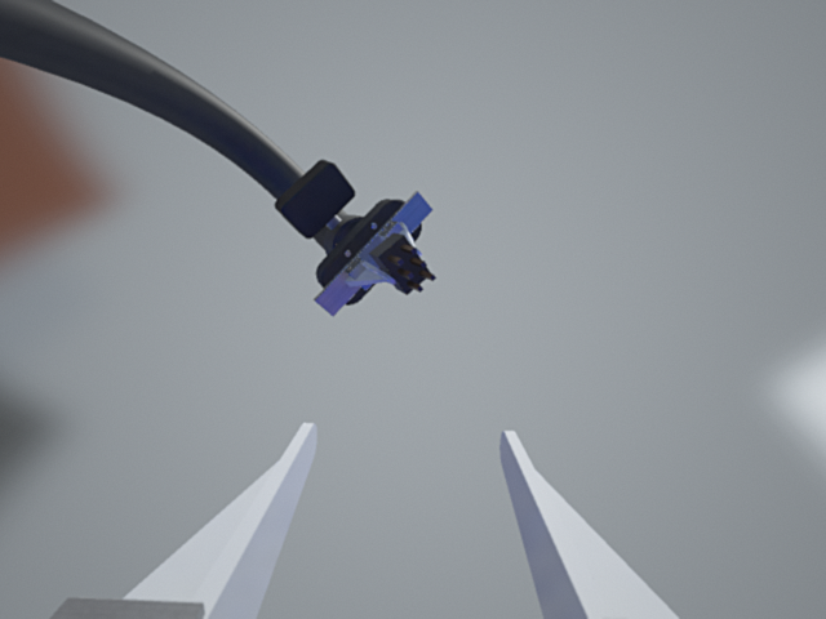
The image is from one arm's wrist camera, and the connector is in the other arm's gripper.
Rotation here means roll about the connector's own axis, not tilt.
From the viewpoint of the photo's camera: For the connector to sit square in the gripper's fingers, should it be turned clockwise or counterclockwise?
Counterclockwise

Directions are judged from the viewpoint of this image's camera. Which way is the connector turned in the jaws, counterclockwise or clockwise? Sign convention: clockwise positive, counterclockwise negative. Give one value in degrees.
7

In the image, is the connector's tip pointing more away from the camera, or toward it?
Toward

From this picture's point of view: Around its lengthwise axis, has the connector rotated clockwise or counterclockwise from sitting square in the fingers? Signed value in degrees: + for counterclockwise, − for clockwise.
-7
